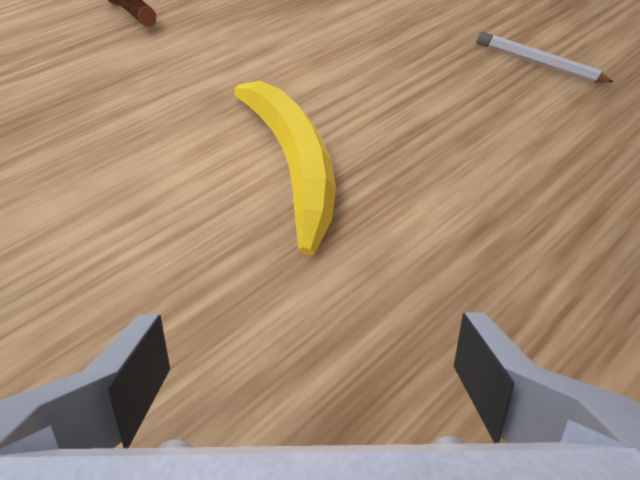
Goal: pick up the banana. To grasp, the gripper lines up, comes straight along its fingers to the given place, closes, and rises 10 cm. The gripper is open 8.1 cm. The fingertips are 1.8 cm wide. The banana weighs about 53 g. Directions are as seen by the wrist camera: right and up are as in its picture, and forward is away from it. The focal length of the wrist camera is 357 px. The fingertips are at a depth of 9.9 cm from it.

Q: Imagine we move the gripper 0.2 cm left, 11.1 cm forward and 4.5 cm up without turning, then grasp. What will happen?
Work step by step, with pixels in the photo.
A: Open fingertips: (244, 210) and (382, 210)
Their height above the table: 1.1 cm
Way in: clear.
The fingers overlap it by 1.3 cm from their tips.
Width at the pads: 2.1 cm
Once gripped, the pads press on it about 5° from head-on.
Weight: about 53 g
Center of mass: (293, 145)
The pads can hold that.
Answer: It's held firmly, and lifts cleanly.
